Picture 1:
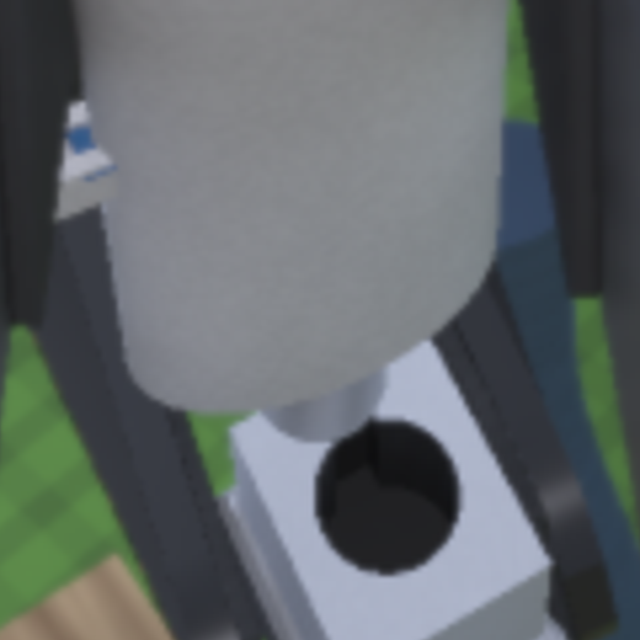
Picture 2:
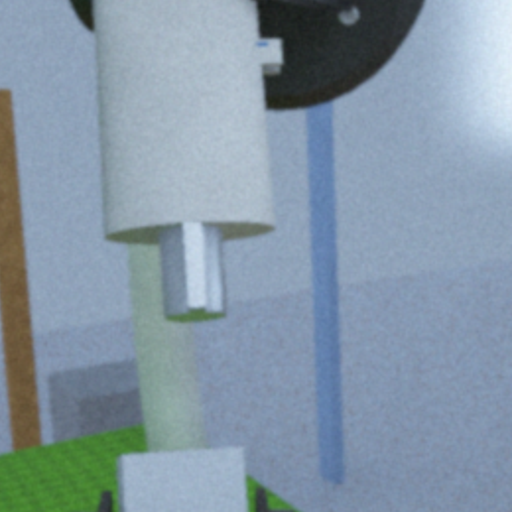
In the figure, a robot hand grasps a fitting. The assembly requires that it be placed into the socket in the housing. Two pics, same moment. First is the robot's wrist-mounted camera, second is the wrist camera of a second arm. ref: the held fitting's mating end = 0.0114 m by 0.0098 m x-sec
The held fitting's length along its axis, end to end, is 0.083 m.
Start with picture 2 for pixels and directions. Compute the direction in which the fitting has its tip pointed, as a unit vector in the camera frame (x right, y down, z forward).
[0.07, 0.97, -0.22]

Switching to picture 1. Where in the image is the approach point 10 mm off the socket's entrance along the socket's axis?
[386, 439]

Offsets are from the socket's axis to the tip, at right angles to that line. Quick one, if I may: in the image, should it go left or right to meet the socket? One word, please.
right

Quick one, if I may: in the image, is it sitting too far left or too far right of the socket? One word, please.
left

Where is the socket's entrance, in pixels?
[387, 494]

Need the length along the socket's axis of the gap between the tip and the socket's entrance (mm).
19.8 mm

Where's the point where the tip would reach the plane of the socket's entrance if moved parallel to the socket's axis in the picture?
[325, 487]

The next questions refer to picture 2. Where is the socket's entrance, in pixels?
[176, 452]

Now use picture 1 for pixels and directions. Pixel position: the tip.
[318, 373]

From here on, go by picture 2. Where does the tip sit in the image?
[196, 317]

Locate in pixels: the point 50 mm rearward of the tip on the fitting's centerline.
[176, 15]

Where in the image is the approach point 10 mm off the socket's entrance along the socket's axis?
[172, 385]

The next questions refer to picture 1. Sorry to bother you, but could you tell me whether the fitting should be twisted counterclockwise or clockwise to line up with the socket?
Counterclockwise

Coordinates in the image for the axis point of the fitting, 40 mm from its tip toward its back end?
[304, 85]

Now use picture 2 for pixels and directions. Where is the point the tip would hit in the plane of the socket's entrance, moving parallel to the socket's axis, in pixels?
[204, 450]

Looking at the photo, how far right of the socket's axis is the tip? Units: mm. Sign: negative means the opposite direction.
+4.2

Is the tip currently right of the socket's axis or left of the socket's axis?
Right
